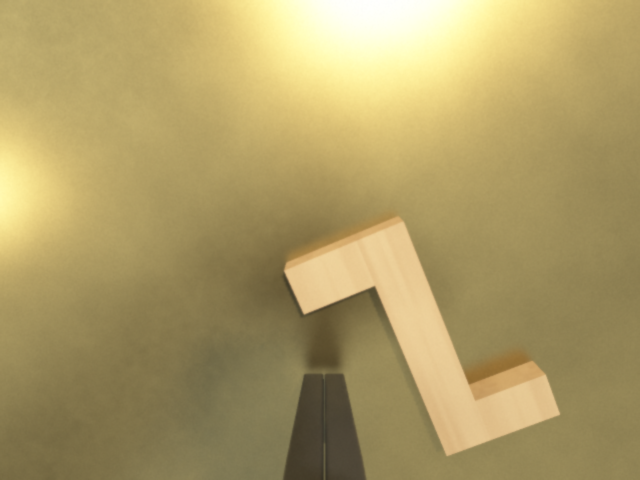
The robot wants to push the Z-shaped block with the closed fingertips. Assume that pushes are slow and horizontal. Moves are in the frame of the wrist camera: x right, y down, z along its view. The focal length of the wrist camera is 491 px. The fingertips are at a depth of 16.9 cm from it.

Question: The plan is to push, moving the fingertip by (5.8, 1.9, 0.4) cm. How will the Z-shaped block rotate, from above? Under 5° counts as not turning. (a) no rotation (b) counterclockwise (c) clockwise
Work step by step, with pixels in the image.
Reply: The push goes from (324, 380) to (490, 430).
In the image, it goes mostly right.
The center of mass is at (423, 338).
The push's line passes below the center of mass.
Pushing right, below the center of mass, turns it counterclockwise.
Answer: b
